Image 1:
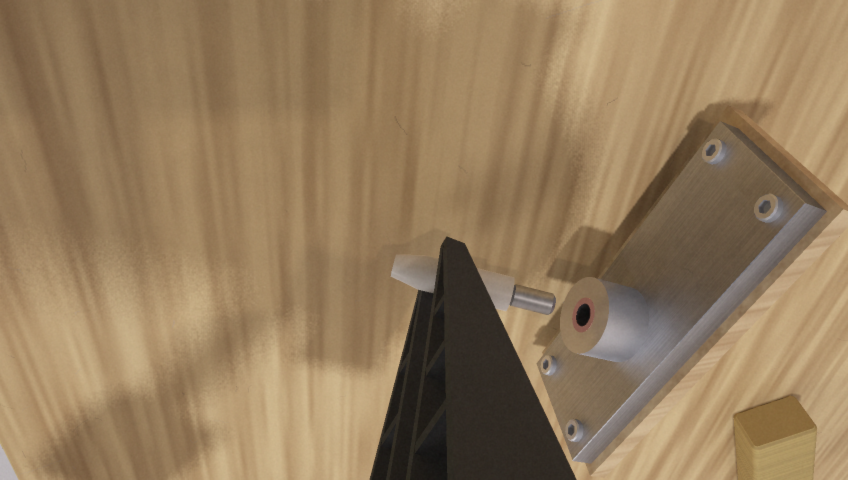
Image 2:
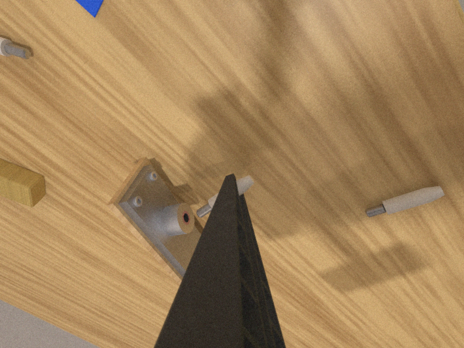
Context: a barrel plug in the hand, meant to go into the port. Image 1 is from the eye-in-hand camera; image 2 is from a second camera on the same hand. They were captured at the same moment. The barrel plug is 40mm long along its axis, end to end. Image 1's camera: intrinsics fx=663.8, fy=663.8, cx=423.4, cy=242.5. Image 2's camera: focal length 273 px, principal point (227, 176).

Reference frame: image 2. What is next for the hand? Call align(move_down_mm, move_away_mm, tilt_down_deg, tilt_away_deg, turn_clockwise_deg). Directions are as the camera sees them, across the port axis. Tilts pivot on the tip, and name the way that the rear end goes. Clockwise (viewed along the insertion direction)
align(0.6, -0.8, 21, -5, 0)
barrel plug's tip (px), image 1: (553, 305)
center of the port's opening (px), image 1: (583, 314)
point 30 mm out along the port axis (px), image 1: (477, 289)
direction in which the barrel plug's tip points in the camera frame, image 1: [0.97, 0.24, 0.00]
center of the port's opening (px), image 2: (186, 217)
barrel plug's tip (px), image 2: (198, 214)
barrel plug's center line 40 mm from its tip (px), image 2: (251, 179)
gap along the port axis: 8.6 mm
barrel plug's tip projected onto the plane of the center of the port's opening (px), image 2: (186, 216)
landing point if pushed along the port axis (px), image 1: (582, 312)
